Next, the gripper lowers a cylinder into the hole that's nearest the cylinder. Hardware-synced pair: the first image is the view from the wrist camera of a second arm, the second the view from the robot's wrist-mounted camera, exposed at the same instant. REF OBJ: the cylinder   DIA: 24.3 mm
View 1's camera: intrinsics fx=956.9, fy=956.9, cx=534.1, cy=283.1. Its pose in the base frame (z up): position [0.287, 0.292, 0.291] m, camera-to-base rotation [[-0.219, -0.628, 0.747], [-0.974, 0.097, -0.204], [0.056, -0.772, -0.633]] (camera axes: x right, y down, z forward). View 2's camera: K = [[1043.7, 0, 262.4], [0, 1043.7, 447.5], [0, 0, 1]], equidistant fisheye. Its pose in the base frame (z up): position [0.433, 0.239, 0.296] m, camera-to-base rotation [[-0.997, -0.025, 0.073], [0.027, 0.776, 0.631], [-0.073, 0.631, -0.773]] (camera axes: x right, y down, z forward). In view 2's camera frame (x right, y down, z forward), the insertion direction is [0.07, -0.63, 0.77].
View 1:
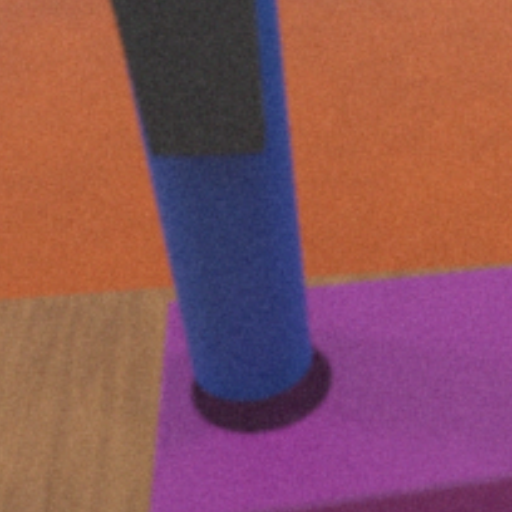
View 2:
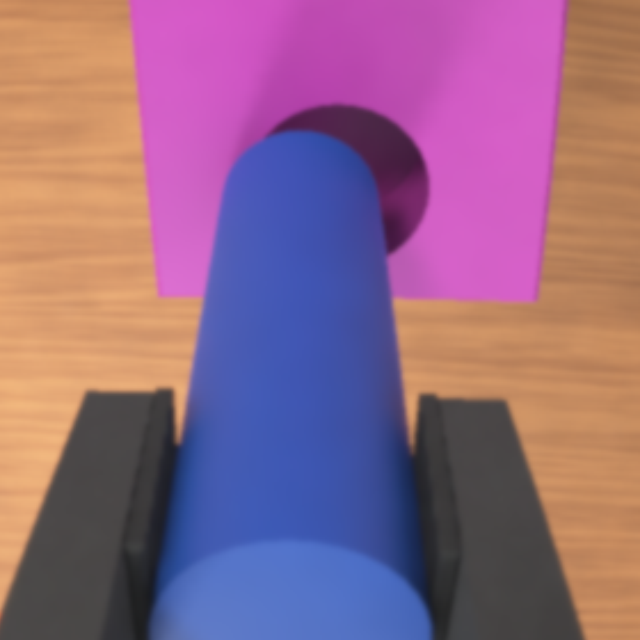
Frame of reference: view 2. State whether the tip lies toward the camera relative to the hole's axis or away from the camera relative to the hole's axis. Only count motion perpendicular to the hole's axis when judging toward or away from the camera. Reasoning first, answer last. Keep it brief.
View 2: tip at [300, 203], hole at [338, 189]
View 1: tip at [252, 357], hole at [262, 382]
Let g be the gap along the axis, d the offset away from view 2's camera, and s the offset to the right in view 2
s ≈ -5.8 mm
In view 2 it looks 2.4 mm out along the axis: 0.42 g + 0.91 d + 0.04 s = 2.4
In view 1 it looks 5.5 mm out along the axis: 0.72 g + 0.12 d - 0.69 s = 5.5
Solving: g = 1.7 mm, d = 2.1 mm
Answer: Away
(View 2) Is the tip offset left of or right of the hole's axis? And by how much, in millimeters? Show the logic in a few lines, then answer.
Tip at [300, 203], hole at [338, 189]
Gap along the axis ≈ 1.7 mm
Pushed straight in, it lands at [300, 199]
Its miss has a component of 37.3 px left
Scale that way ≈ 6.44 px/mm
Offset = 37.3 / 6.44 = 5.8 mm
Answer: 5.8 mm left
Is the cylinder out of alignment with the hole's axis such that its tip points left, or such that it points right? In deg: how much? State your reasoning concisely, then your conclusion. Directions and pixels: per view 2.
Tip at [300, 203]
50 mm back along its center line: [296, 387]
If it were straight, that would be at [281, 394]
The difference has a component of 14.7 px right
At about 8.74 px/mm, that's 14.7 / 8.74 = 1.7 mm
Its back end leans asin(1.7 / 50) = 2° that way, so its tip points left
Answer: 2° left
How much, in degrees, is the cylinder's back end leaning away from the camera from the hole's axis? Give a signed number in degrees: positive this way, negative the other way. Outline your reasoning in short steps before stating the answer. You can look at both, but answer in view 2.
If it were straight, the cylinder would be seen about 26° from end-on
It's seen about 25° from end-on
Its back end leans 26 - 25 = 1° toward the camera, so its tip points away from the camera
Answer: -1
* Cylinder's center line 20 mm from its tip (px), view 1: [241, 285]
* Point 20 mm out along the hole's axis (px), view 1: [249, 308]
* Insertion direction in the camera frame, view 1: [-0.06, 0.77, 0.63]
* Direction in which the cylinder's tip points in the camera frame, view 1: [-0.08, 0.75, 0.65]
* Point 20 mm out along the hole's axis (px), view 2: [336, 250]
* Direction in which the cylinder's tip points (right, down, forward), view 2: [0.04, -0.62, 0.79]
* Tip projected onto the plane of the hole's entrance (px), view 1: [253, 363]
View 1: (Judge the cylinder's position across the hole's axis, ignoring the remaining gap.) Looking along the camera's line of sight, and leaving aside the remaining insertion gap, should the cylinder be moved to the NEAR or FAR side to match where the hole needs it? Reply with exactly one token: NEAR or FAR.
NEAR
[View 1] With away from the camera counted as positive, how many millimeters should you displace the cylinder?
-6.1 mm
